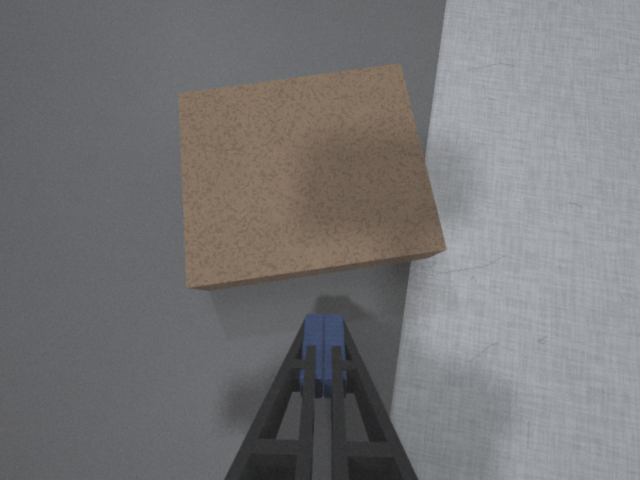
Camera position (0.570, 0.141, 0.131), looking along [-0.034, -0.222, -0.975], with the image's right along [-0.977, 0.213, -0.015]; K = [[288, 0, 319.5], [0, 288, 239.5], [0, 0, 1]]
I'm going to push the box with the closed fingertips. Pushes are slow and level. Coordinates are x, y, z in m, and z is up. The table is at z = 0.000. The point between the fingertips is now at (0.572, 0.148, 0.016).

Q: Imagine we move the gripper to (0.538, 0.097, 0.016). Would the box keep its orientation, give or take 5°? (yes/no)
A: no
